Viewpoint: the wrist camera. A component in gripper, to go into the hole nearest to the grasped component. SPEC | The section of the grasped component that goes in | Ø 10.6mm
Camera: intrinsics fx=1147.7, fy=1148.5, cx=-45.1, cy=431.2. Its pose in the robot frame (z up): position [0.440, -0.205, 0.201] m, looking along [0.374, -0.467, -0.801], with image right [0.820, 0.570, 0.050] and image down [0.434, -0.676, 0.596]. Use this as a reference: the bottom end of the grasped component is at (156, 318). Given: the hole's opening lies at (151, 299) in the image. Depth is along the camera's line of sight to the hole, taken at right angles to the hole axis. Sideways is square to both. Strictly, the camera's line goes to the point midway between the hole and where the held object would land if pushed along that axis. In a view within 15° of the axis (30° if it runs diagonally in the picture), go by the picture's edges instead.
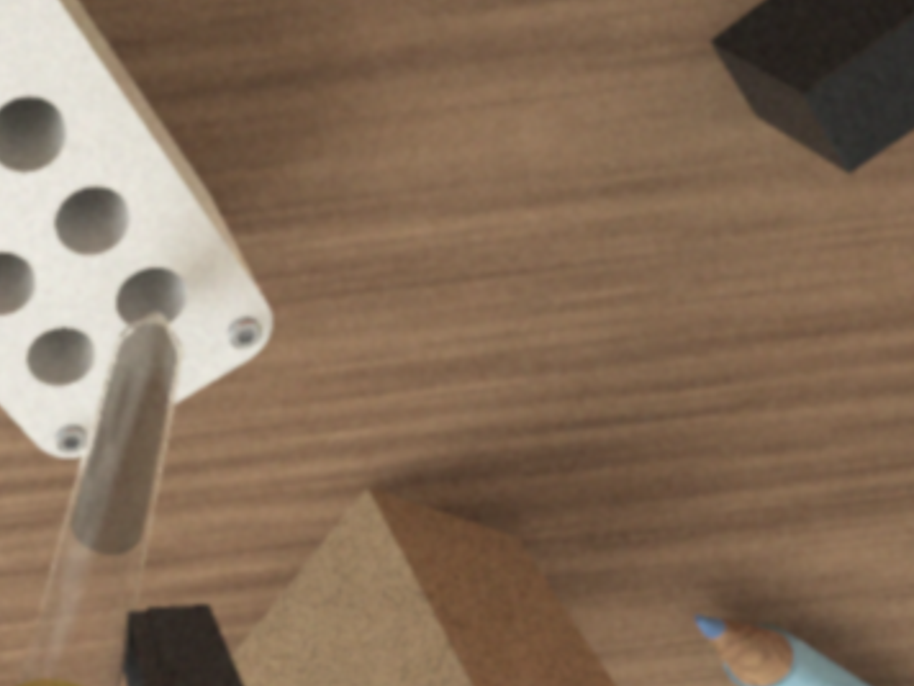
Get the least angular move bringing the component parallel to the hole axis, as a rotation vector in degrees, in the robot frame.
[-12, 14, 0]

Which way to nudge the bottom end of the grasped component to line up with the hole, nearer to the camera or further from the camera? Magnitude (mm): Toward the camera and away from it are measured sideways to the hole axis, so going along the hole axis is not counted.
1 mm nearer

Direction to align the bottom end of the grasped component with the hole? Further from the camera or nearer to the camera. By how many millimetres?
1 mm nearer

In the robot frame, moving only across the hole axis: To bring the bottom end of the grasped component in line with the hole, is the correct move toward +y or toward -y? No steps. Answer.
+y

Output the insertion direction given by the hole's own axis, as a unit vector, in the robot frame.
[0.00, 0.00, -1.00]

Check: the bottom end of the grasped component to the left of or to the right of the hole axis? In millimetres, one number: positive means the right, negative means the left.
0

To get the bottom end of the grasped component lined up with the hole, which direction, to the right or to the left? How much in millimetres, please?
0 mm
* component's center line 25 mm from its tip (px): (134, 411)
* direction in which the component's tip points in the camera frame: [0.26, -0.60, 0.76]
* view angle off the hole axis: 32°
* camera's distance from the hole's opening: 18.9 cm
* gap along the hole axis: 5 mm
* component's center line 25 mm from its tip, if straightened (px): (189, 410)
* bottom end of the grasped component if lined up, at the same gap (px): (157, 314)
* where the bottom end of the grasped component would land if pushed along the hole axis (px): (150, 303)
